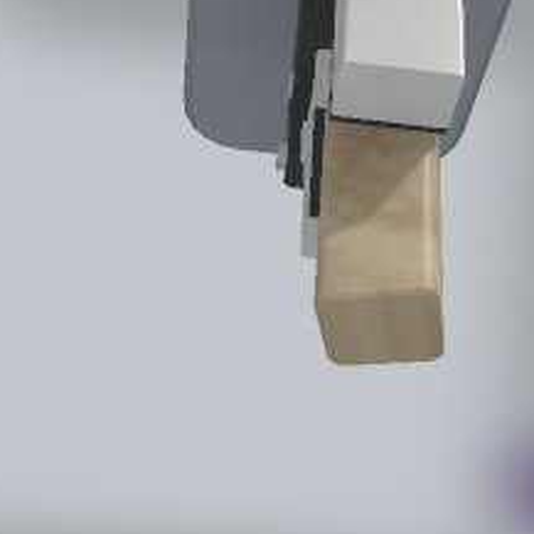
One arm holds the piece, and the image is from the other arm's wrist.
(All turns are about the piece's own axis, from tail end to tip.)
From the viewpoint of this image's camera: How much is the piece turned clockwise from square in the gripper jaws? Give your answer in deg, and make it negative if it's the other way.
-18

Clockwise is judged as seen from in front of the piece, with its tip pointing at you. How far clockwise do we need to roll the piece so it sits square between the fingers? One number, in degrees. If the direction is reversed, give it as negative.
18

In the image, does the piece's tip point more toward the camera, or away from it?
toward
